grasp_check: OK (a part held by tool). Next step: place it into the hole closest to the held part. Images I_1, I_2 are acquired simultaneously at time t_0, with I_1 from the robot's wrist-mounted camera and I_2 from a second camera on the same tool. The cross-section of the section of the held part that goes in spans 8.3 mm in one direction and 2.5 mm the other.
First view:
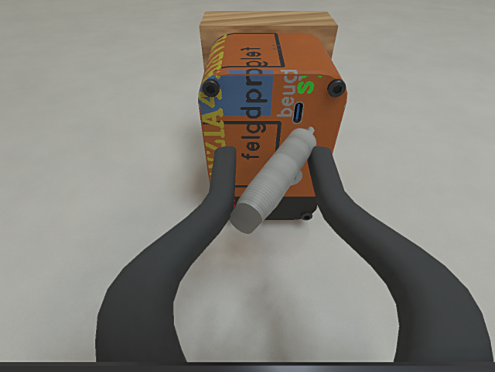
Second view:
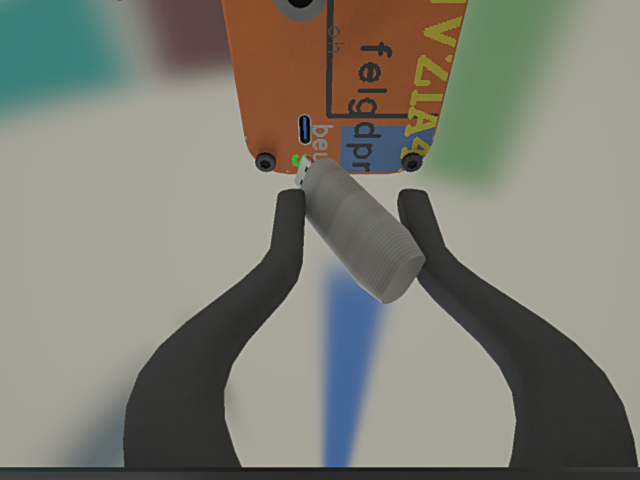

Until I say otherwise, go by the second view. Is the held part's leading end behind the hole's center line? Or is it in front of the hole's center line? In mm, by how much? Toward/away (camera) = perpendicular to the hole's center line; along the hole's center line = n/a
1.7 mm behind
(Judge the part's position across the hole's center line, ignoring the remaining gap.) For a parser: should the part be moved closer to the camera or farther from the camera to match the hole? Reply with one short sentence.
It should be moved closer to the camera.
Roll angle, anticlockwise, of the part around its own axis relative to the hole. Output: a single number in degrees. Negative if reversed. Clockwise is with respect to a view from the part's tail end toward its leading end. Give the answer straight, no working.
-23
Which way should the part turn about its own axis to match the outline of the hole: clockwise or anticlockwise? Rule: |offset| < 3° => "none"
Anticlockwise
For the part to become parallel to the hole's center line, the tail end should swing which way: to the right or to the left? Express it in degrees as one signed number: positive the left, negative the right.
30
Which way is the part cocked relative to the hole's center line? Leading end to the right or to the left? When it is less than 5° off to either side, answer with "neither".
Left
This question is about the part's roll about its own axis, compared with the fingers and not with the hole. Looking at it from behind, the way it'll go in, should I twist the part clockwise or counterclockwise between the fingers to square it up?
counterclockwise
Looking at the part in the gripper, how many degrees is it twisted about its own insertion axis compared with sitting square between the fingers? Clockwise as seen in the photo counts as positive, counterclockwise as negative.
24°
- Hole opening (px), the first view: [298, 113]
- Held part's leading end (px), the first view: [306, 135]
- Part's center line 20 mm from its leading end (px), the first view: [280, 171]
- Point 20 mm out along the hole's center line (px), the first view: [306, 145]
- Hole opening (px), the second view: [304, 129]
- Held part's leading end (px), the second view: [301, 169]
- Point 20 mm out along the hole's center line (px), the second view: [302, 171]
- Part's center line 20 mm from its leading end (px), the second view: [344, 216]
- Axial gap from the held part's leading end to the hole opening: 16.8 mm
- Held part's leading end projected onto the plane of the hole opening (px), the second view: [304, 135]
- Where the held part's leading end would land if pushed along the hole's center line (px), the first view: [299, 108]
